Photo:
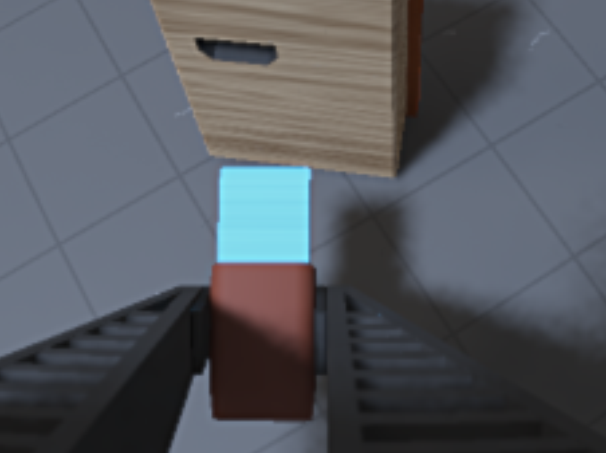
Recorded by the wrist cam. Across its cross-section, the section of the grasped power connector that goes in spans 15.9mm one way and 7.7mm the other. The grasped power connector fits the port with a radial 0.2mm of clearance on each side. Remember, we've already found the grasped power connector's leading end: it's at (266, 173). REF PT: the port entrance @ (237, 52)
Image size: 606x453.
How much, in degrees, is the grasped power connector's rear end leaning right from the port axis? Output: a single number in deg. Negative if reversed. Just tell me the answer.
10

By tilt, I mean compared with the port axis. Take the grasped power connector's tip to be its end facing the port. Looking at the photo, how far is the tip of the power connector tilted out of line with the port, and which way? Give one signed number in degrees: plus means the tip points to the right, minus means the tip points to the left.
-10°

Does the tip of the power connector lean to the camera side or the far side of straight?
It leans to the camera side, by 5°.

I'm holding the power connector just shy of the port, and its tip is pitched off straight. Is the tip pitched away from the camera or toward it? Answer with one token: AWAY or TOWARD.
TOWARD

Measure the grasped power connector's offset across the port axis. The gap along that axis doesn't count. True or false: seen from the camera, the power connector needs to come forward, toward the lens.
False

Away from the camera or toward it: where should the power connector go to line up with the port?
Away from it
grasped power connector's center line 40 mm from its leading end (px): (263, 392)
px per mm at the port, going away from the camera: 2.5
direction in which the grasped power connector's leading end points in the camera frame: [0.00, -0.96, 0.28]
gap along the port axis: 25.4 mm
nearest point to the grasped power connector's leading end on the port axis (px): (209, 167)
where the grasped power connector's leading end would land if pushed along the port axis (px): (290, 57)
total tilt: 11 degrees
